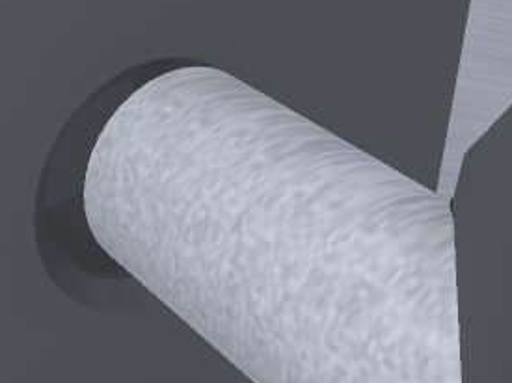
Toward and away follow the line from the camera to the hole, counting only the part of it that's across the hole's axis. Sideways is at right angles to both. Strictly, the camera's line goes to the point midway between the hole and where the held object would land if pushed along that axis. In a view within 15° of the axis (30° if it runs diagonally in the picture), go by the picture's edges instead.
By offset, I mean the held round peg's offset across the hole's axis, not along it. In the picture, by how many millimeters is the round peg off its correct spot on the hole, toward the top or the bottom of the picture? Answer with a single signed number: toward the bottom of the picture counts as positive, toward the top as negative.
-2 mm

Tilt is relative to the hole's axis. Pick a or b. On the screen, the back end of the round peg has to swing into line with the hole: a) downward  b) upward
b

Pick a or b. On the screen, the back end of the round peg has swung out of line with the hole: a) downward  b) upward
a

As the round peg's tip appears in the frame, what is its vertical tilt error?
Tip tilted up

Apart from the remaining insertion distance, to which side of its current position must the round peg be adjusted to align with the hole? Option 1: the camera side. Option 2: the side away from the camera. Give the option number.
1
